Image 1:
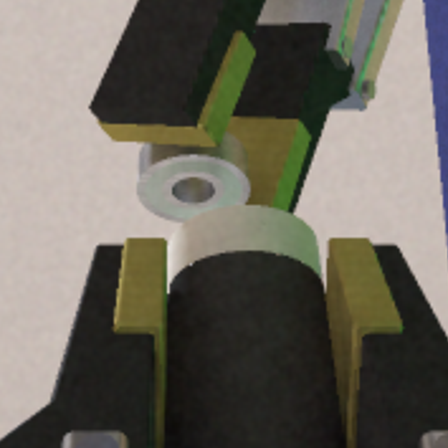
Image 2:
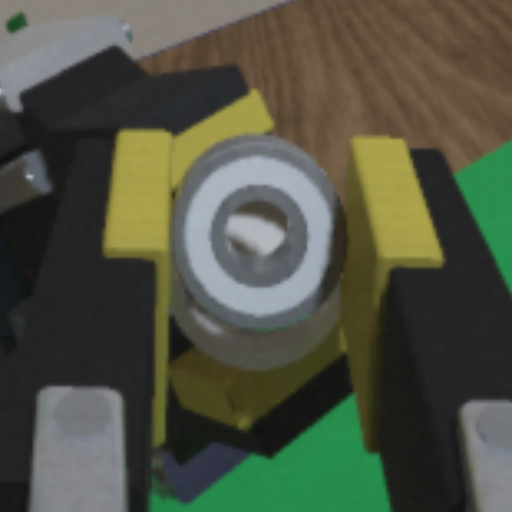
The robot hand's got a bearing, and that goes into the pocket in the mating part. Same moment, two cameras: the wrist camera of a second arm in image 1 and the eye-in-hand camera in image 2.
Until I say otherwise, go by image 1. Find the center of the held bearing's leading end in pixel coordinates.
(193, 190)
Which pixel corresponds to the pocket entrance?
(243, 249)
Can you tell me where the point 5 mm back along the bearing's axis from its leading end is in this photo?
(193, 167)
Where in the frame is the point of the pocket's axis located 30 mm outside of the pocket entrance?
(235, 109)
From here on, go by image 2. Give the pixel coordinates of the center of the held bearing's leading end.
(255, 222)
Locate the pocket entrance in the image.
(255, 268)
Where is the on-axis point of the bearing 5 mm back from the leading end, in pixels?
(258, 232)
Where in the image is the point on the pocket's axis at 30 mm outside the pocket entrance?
(273, 345)
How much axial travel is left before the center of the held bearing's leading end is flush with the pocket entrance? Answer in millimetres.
14 mm
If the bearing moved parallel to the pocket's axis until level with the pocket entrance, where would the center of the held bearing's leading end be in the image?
(248, 198)
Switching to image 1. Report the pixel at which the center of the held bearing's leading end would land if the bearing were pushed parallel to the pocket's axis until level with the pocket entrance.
(193, 259)
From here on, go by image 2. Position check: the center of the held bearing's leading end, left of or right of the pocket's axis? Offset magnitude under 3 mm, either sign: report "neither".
neither
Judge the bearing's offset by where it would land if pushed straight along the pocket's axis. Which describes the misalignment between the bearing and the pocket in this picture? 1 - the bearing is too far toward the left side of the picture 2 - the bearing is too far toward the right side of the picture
1
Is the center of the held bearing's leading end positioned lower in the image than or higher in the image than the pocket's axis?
higher
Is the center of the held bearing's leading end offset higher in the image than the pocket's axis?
yes
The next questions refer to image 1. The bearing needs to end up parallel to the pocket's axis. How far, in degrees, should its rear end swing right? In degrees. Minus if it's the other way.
0.0
